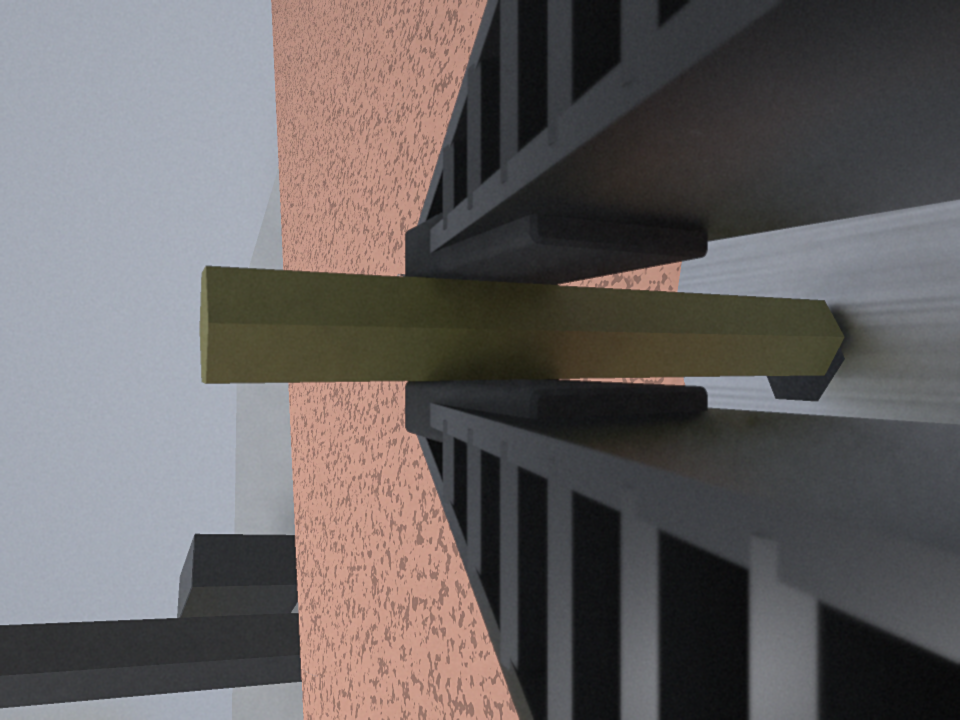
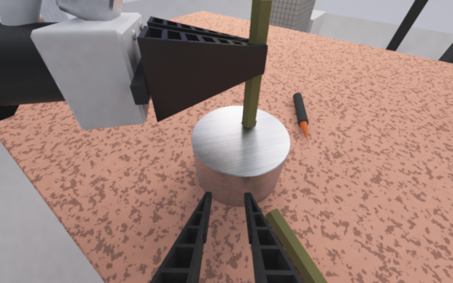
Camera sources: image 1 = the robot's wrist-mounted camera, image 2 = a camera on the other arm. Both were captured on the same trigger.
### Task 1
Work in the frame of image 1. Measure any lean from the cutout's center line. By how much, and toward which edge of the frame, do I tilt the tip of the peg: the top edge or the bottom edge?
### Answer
8° toward the bottom edge
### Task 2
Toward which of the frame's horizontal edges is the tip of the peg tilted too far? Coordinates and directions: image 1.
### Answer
Toward the top edge
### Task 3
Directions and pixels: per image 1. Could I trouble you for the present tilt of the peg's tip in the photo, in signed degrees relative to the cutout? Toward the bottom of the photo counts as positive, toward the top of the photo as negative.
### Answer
-8°
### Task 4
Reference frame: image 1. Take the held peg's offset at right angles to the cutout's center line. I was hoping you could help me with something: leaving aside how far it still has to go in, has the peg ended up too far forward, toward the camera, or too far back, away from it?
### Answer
forward
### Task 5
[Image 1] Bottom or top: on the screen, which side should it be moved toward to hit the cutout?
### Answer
bottom
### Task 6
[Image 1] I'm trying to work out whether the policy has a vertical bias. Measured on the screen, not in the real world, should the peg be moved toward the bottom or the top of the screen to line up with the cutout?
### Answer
Bottom
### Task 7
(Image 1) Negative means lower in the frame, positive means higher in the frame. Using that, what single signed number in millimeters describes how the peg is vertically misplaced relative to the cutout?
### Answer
+3.5 mm
